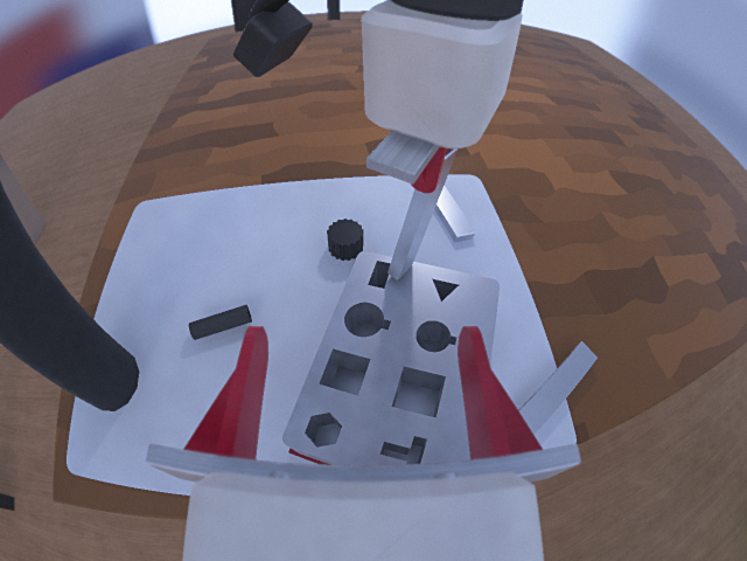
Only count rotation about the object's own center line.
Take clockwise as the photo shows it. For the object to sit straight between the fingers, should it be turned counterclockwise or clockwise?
counterclockwise

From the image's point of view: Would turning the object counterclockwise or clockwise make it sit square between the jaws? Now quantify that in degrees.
8° counterclockwise

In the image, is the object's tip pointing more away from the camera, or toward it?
away
